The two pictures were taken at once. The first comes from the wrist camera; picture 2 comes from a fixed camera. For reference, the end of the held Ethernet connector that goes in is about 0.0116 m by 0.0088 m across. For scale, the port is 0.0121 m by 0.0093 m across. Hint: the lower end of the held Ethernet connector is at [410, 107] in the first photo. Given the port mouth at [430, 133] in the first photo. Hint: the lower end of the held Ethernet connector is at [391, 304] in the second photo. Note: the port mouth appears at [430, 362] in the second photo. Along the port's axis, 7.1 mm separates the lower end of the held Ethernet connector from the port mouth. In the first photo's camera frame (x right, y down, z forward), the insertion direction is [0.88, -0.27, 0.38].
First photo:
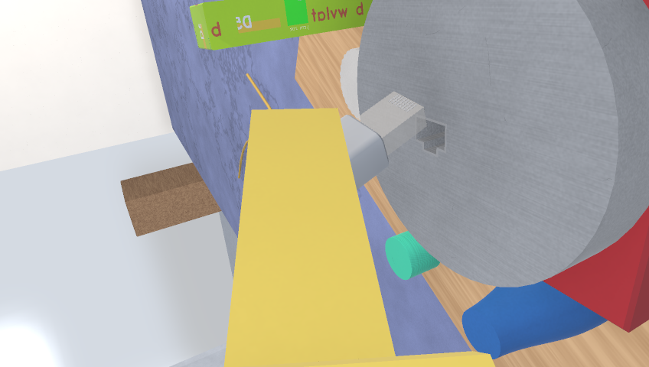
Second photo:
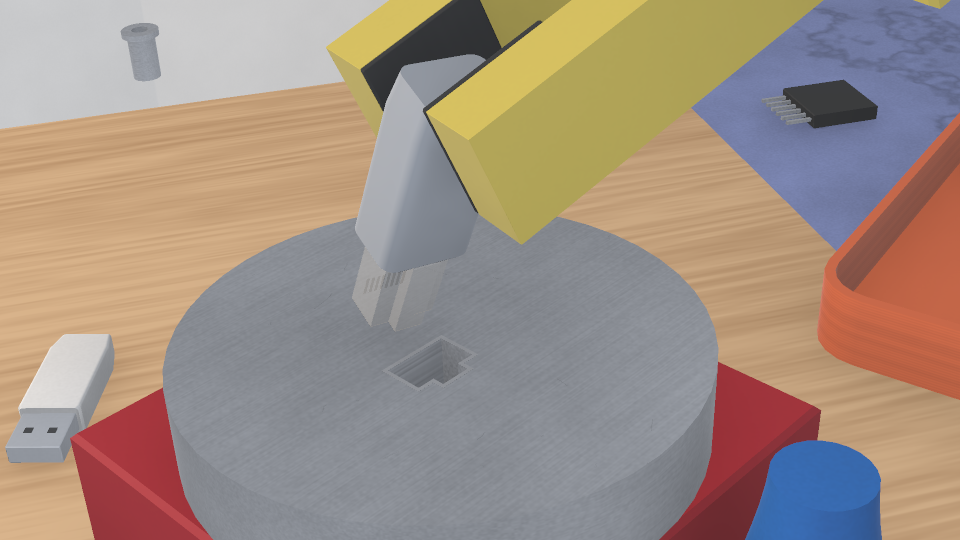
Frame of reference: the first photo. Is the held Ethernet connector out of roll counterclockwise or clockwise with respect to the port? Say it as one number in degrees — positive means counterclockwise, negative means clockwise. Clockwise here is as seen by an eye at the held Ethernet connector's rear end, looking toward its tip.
-13
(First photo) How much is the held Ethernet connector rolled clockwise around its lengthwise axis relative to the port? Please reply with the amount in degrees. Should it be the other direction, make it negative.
+13
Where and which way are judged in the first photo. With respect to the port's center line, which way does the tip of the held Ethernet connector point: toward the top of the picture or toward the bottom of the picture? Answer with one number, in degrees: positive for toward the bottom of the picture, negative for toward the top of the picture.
-20
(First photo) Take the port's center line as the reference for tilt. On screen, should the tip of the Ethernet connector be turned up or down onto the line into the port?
down
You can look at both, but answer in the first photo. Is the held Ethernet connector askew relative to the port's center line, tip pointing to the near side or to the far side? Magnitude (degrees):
Near side, 7 degrees
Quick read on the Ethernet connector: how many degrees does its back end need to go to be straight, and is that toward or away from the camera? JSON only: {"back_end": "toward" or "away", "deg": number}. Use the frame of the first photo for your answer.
{"back_end": "toward", "deg": 7}
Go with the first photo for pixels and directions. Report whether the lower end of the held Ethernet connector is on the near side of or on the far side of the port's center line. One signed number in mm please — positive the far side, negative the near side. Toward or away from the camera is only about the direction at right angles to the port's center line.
-3.9
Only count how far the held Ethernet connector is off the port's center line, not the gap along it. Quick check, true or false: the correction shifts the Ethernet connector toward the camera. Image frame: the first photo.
False
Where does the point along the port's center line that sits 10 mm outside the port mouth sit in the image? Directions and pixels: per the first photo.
[401, 141]
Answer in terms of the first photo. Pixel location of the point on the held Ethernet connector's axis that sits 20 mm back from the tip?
[353, 149]
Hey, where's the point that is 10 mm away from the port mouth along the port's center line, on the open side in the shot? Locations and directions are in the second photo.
[427, 310]
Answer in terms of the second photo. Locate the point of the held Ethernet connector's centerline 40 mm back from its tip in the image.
[446, 118]
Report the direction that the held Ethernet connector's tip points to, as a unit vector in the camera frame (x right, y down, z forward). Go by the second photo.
[-0.24, 0.68, 0.69]
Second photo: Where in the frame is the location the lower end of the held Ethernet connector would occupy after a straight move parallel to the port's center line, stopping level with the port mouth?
[394, 340]
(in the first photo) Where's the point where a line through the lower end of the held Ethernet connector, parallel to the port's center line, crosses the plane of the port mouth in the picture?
[431, 102]
